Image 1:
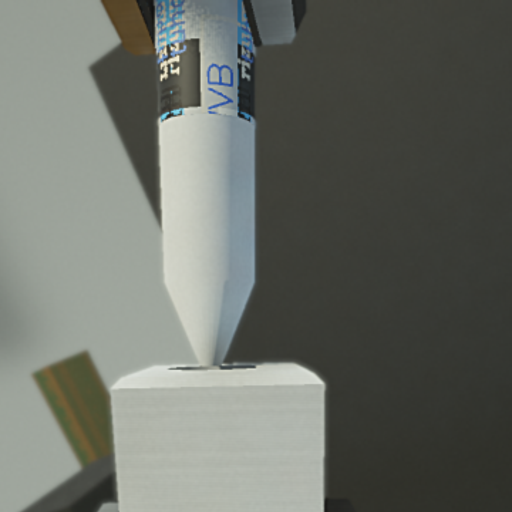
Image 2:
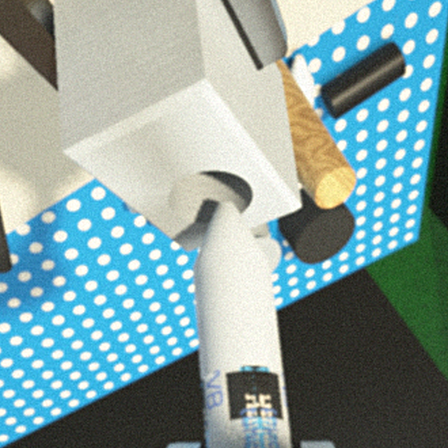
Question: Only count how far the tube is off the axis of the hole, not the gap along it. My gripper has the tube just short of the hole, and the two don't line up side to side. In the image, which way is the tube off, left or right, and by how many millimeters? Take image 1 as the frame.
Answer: Left, 1 mm
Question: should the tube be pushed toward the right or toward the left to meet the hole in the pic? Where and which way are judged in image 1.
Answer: toward the right
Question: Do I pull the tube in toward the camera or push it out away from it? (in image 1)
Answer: Pull it in toward the camera, 4 mm.
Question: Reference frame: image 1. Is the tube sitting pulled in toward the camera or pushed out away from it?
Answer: Pushed out away from the camera, 4 mm.
